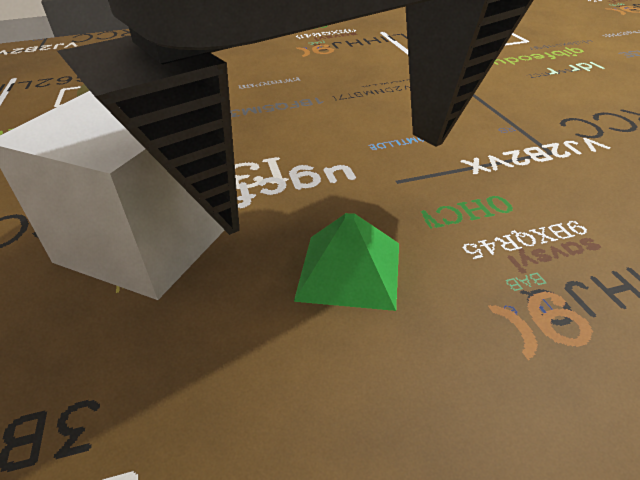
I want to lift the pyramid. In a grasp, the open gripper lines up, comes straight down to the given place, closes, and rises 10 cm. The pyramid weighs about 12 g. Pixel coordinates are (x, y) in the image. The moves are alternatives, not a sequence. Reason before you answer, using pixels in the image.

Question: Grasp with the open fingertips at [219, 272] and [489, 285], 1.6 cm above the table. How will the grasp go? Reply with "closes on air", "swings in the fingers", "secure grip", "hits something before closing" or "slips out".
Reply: Way in: clear.
Between the pads: nothing. They close 0.6 cm to the side of it.
Answer: closes on air

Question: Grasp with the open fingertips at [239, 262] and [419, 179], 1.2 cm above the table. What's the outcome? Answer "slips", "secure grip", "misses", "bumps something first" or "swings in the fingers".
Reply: Way in: clear.
The fingers overlap it by 0.5 cm from their tips.
They meet a corner or a slope.
That's too steep for friction to hold.
Answer: slips
